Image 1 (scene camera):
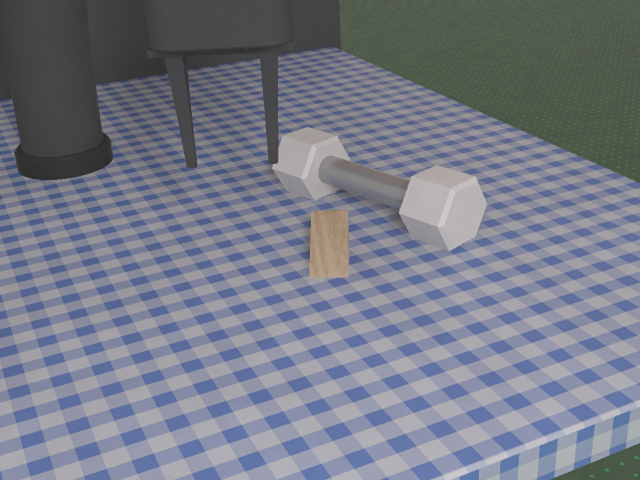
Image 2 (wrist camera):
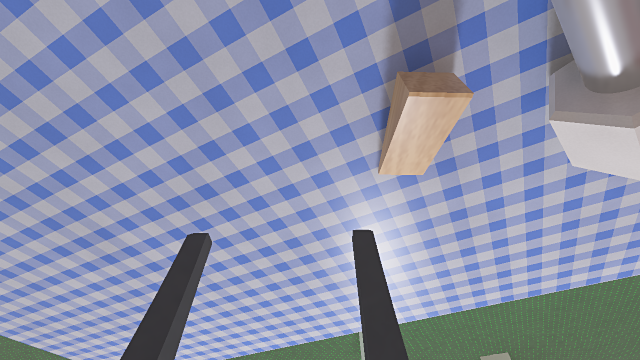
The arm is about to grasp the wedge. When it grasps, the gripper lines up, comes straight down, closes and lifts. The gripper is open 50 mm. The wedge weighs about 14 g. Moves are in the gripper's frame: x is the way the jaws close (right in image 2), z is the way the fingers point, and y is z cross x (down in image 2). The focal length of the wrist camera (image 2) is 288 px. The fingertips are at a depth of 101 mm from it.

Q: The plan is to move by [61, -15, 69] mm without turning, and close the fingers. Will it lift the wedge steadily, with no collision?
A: Yes.
